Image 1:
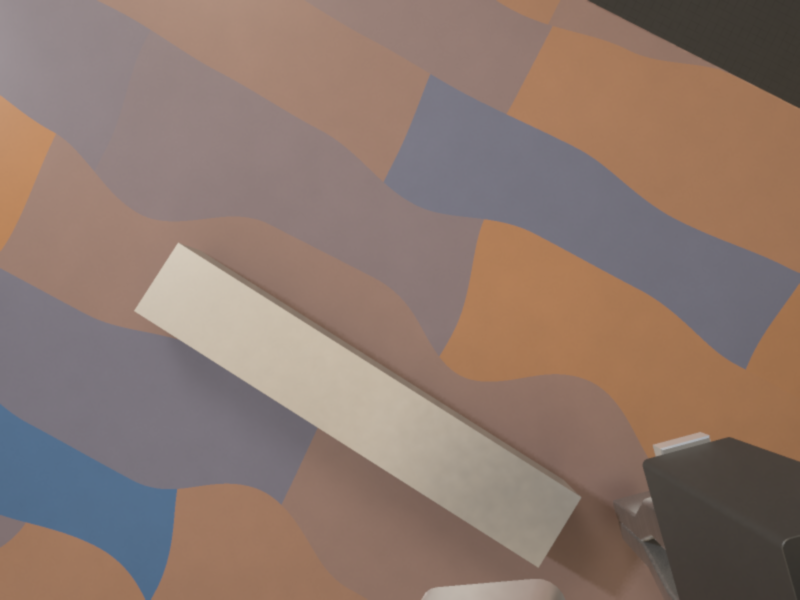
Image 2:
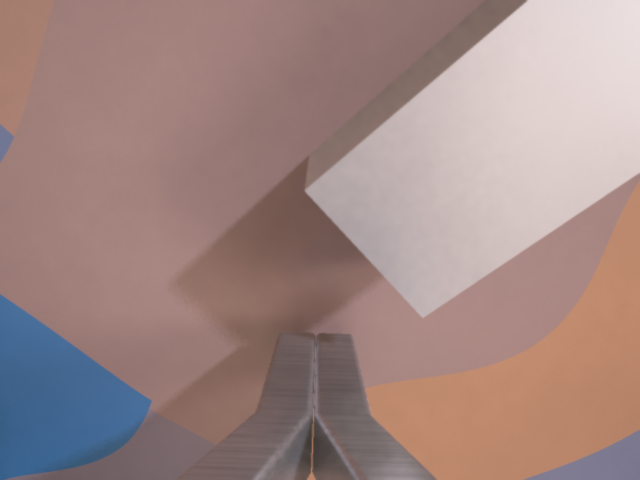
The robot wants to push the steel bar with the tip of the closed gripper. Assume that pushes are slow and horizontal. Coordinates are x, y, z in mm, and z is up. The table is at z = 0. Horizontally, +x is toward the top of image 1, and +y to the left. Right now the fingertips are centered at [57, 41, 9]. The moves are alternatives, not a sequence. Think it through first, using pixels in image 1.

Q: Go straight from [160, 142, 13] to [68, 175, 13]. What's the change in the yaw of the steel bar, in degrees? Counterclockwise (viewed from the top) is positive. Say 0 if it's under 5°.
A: Center of mass: [358, 399]
Path: [388, 260] to [305, 490]
Looking along the push, its line passes 8 mm right of the center of mass.
Pushing on the right turns it counterclockwise.
Answer: 39

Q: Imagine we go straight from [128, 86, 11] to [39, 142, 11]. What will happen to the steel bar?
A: Center of mass: [358, 399]
Path: [527, 339] to [387, 564]
Looking along the push, its line passes 45 mm left of the center of mass.
Pushing on the left turns it clockwise.
Answer: It slides, and turns clockwise by about 40° (seen from above).

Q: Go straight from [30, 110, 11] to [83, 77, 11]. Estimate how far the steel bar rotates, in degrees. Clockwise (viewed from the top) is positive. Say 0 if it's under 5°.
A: Center of mass: [358, 399]
Path: [467, 586] to [549, 452]
Looking along the push, its line passes 76 mm right of the center of mass.
Pushing on the right turns it counterclockwise.
Answer: -24

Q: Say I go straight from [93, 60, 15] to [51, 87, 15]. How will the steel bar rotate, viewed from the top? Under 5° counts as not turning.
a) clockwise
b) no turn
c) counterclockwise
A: Center of mass: [358, 399]
Path: [595, 428] to [528, 537]
Looking along the push, its line passes 85 mm left of the center of mass.
Pushing on the left turns it clockwise.
Answer: a

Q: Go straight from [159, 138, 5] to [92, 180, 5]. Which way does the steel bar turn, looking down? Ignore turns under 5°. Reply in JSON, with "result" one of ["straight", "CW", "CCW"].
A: Center of mass: [358, 399]
Path: [398, 265] to [296, 426]
Looking along the push, its line passes 16 mm right of the center of mass.
Pushing on the right turns it counterclockwise.
Answer: {"result": "CCW"}
